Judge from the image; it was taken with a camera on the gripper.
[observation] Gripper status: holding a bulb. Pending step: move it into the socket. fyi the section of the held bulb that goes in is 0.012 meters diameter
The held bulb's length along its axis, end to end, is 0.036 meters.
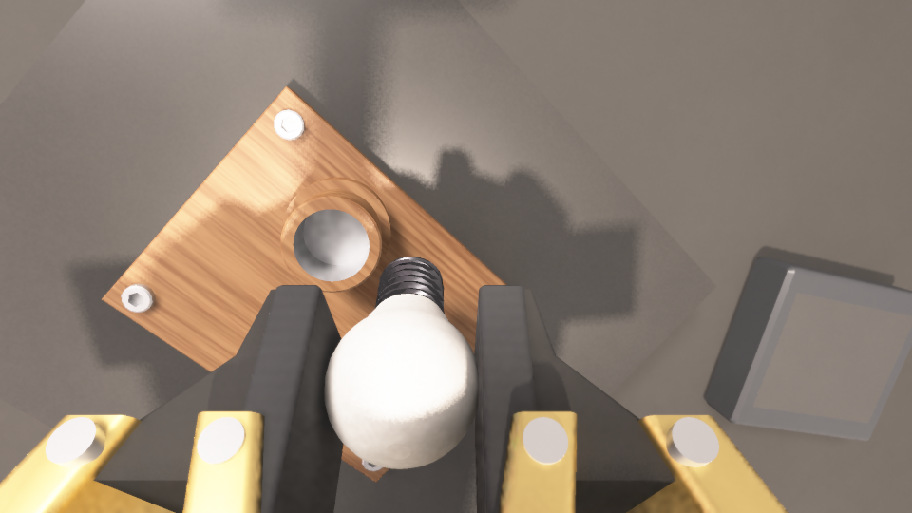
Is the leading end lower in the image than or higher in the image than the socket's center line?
Lower

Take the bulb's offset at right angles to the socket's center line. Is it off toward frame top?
No

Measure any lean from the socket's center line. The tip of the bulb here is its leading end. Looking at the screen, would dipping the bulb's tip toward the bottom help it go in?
Yes

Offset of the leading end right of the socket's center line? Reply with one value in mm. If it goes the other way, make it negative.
14

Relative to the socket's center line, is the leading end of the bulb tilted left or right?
Right

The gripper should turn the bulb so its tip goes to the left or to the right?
So the tip goes to the left.
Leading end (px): (411, 281)
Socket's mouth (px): (331, 246)
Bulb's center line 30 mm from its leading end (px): (401, 411)
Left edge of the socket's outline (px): (293, 247)
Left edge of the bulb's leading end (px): (380, 281)
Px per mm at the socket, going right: 5.6
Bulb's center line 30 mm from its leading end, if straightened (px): (428, 350)
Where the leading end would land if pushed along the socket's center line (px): (410, 277)
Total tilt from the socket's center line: 19 degrees
